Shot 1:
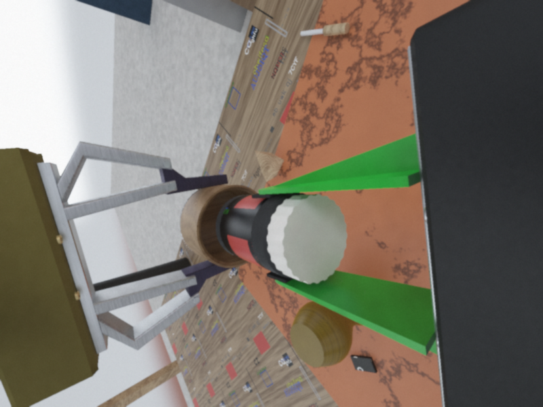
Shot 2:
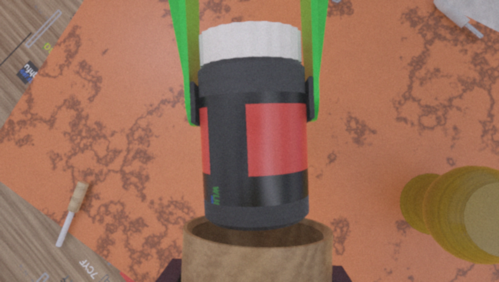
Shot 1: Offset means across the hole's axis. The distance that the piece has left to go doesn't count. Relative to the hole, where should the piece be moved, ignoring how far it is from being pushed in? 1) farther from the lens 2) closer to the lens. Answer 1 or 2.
2

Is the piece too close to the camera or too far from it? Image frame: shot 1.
Too far

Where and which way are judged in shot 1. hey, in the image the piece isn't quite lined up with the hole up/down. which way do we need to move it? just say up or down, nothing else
down

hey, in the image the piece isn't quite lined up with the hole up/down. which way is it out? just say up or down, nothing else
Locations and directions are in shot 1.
up

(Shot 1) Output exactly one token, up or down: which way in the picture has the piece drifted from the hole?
up

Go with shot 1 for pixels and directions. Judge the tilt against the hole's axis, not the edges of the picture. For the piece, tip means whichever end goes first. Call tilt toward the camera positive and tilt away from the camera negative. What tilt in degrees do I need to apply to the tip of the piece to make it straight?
+5.8°

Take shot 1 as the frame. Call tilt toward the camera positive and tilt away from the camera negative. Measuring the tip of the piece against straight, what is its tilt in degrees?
-5.8°

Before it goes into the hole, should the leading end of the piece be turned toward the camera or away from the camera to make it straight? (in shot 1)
toward
